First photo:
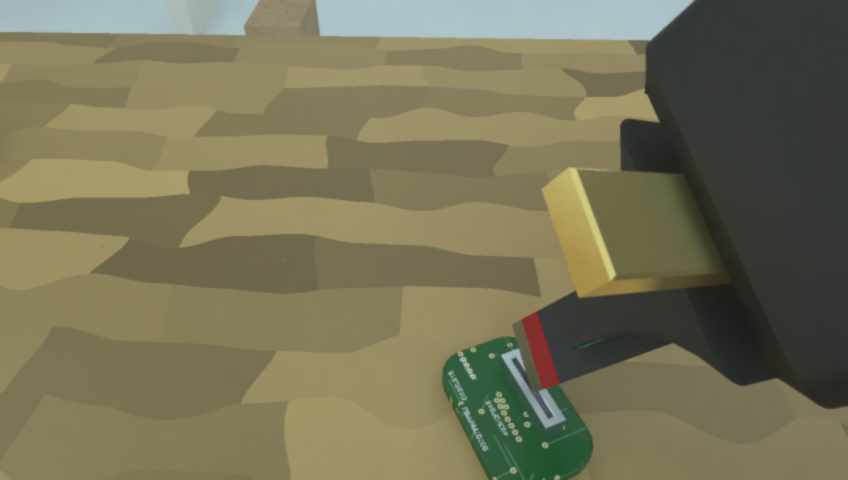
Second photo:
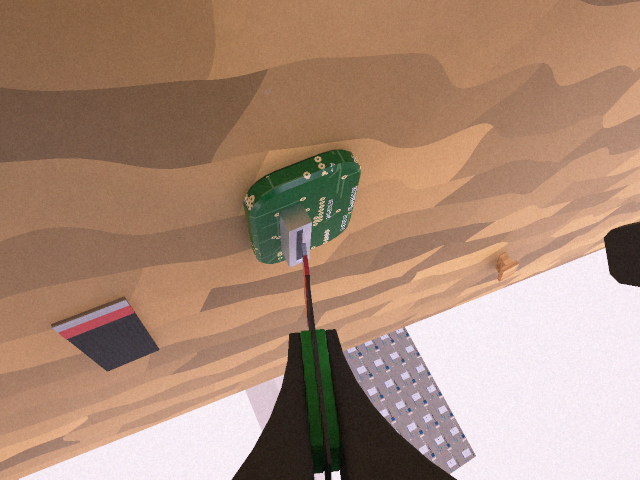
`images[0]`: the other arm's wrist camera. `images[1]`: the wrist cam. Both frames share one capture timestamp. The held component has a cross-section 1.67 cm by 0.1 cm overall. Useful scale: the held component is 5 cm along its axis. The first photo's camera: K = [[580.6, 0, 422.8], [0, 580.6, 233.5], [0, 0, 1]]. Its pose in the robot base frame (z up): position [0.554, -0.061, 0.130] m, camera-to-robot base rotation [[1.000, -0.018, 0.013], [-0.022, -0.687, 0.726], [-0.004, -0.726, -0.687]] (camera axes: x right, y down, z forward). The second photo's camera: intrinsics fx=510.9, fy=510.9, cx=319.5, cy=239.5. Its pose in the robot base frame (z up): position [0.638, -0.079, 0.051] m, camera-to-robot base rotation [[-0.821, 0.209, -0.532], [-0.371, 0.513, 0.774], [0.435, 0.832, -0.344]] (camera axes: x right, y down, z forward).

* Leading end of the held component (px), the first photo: [523, 357]
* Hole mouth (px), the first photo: [531, 385]
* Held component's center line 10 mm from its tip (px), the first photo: [549, 346]
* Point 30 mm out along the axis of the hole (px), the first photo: [550, 304]
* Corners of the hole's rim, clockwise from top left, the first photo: [511, 358], [516, 356], [554, 415], [548, 417]
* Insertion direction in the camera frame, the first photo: [0.00, 0.73, 0.69]
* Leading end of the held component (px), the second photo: [304, 269]
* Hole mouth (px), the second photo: [299, 246]
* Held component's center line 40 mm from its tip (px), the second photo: [323, 429]
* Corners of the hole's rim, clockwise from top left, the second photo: [297, 232], [303, 229], [302, 259], [296, 261]
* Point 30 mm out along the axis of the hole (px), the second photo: [361, 368]
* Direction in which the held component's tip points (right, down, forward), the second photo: [-0.10, -0.65, 0.75]
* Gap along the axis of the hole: 3.7 mm
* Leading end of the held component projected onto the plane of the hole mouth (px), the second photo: [298, 256]
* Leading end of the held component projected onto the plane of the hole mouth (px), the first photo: [521, 366]
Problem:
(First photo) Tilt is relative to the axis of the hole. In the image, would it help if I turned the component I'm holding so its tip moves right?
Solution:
Yes
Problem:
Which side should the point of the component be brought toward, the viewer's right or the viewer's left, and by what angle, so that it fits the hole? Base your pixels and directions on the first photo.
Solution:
The viewer's right, 31°
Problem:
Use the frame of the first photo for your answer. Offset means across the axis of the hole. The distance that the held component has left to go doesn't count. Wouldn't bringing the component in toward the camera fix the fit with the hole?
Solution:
Yes
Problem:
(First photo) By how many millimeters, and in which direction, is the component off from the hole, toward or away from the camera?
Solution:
4.5 mm away from the camera
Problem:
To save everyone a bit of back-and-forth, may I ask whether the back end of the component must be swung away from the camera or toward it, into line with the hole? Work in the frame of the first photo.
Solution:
Away
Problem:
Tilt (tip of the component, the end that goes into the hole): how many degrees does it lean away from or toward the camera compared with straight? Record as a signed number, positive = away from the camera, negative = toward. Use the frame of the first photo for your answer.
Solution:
8°
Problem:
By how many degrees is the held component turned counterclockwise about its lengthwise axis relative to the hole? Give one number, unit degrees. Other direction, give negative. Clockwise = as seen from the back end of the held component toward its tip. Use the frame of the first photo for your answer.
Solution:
-4
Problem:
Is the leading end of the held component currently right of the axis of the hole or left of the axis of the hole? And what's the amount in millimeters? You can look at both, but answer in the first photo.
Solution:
Left, 3.3 mm
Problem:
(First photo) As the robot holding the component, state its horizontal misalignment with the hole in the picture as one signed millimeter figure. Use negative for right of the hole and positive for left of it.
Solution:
+3.3 mm
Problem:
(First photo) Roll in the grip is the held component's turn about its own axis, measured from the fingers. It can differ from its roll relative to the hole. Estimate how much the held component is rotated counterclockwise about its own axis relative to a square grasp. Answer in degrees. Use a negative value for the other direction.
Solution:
0
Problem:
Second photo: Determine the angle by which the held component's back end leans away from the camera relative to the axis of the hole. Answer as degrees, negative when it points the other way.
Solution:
-29
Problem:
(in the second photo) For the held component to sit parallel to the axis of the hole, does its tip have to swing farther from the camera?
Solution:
No
